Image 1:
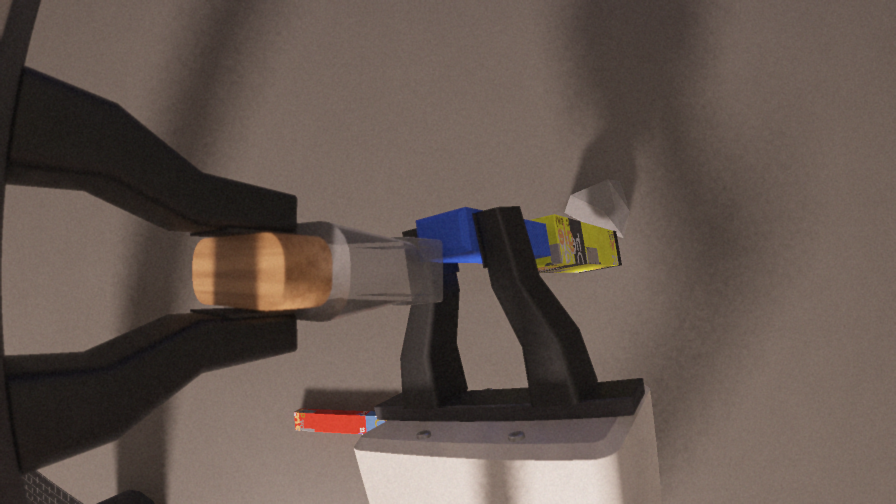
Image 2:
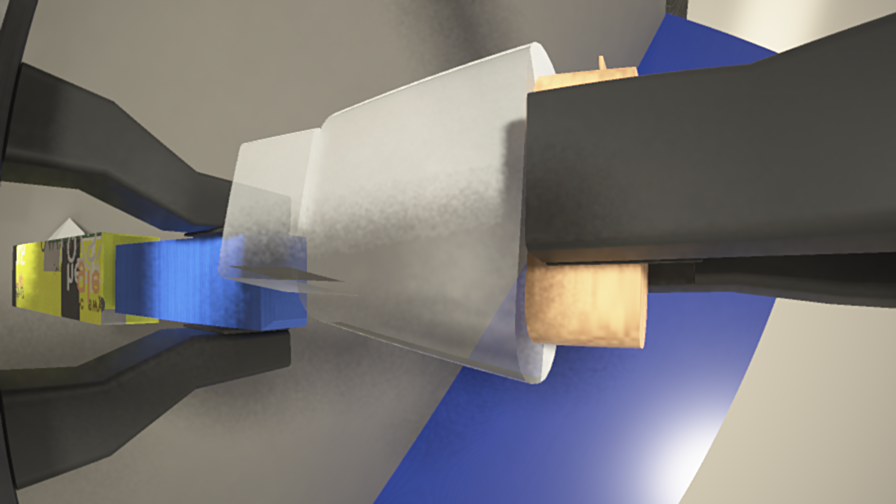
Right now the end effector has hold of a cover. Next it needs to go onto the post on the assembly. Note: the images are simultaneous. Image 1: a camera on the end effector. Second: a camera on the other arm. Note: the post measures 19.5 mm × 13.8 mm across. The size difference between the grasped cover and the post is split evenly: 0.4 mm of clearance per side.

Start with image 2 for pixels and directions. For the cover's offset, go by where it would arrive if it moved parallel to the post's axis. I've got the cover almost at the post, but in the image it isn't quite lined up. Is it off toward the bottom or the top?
top
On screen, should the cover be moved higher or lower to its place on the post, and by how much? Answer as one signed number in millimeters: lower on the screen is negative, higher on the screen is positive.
-12.3 mm
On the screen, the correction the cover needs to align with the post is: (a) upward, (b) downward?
(b) downward
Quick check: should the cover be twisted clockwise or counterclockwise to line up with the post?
counterclockwise
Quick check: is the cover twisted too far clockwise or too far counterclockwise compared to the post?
clockwise
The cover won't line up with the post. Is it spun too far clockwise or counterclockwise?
It's spun 9° too far clockwise.
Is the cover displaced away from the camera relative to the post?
No
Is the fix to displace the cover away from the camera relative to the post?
Yes
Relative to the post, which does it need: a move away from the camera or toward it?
away
